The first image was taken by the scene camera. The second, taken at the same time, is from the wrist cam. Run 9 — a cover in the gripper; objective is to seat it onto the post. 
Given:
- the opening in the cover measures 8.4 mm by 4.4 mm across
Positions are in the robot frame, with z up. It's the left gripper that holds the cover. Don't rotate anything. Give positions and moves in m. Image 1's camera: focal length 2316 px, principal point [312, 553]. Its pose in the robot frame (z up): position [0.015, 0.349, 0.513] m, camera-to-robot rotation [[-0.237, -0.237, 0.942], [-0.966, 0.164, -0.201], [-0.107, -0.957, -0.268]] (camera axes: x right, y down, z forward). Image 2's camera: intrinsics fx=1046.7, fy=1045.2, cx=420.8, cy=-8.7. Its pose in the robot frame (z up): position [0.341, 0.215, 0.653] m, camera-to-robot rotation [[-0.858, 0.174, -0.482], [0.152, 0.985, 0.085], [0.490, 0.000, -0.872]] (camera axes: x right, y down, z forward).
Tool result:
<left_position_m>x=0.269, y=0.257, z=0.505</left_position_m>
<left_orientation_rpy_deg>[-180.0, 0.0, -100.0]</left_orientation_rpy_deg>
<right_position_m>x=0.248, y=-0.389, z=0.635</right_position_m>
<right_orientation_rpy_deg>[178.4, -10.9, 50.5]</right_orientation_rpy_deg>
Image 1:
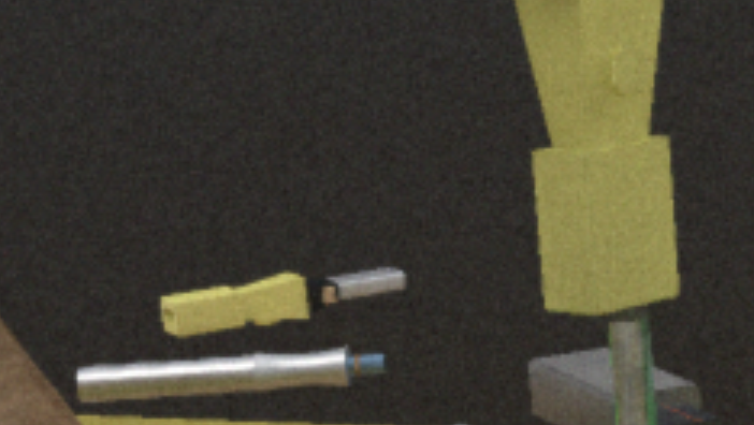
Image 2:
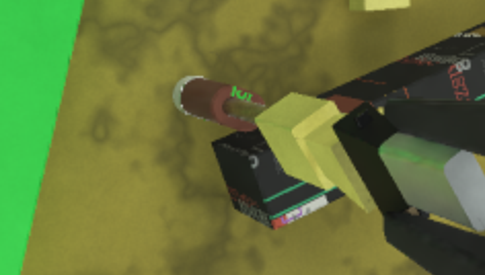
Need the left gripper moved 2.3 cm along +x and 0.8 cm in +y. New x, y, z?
x=0.292, y=0.265, z=0.505

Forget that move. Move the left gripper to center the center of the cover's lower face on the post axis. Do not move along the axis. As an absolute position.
x=0.268, y=0.255, z=0.505
